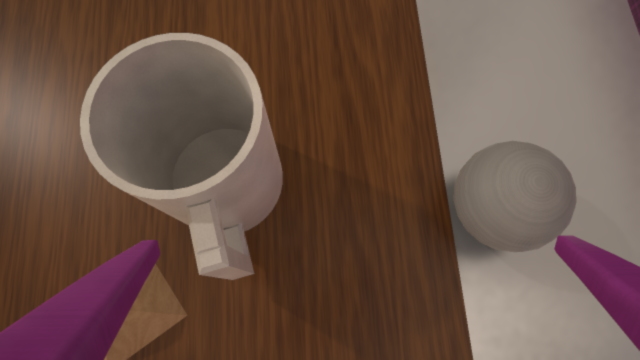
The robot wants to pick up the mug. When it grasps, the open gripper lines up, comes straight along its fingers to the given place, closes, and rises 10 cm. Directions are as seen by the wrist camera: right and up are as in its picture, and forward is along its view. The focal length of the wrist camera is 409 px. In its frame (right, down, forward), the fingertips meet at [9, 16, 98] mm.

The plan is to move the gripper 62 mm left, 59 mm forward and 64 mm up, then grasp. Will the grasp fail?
Yes.
